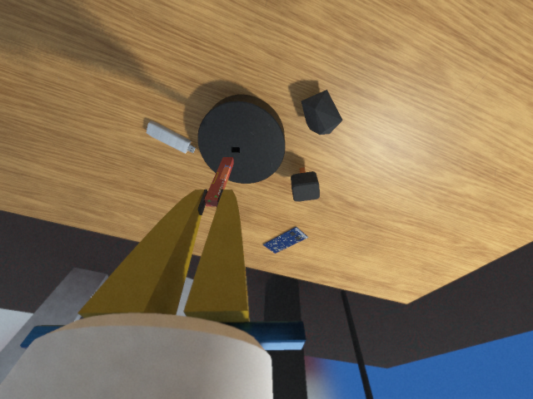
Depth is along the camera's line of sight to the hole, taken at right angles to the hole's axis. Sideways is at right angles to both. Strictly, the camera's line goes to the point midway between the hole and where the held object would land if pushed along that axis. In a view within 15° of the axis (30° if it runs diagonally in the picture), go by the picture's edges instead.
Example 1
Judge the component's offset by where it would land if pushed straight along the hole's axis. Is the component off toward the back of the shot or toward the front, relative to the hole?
Toward the front
